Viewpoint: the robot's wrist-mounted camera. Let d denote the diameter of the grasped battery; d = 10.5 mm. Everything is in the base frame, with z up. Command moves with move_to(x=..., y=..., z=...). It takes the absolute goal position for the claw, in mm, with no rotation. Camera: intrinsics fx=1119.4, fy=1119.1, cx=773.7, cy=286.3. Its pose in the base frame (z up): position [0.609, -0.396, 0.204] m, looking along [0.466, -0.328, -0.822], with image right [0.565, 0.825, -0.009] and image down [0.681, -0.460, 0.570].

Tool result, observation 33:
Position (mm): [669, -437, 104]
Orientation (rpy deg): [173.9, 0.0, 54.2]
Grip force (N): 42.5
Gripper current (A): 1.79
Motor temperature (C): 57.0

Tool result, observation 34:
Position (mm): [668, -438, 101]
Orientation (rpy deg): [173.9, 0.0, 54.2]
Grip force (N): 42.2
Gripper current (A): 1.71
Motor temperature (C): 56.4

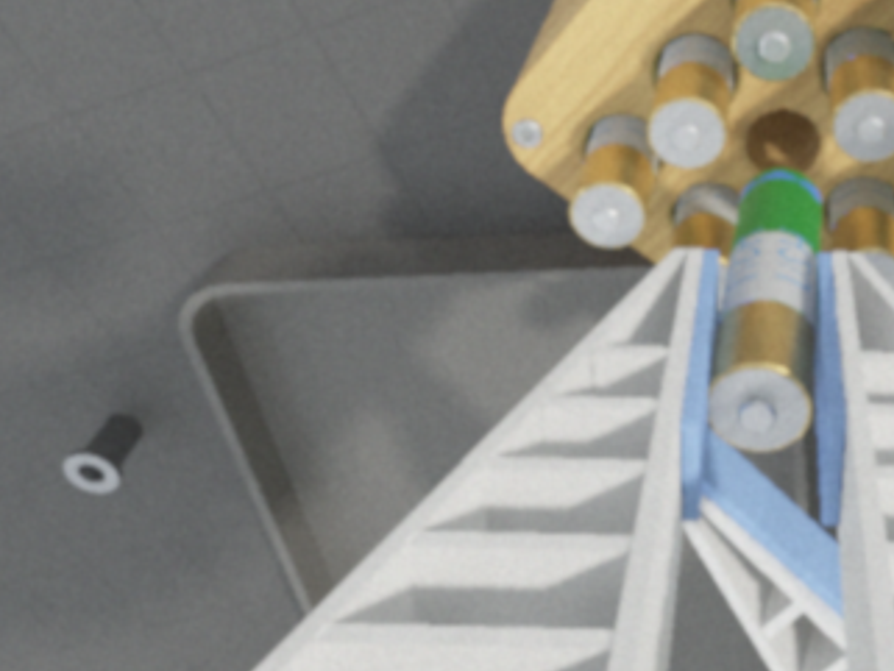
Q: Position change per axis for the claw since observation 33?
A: [-1, -1, -3]
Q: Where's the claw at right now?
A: [668, -438, 101]
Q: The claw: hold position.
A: move_to(x=668, y=-438, z=101)
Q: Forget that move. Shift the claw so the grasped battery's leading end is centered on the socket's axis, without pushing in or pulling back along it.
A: move_to(x=672, y=-441, z=101)
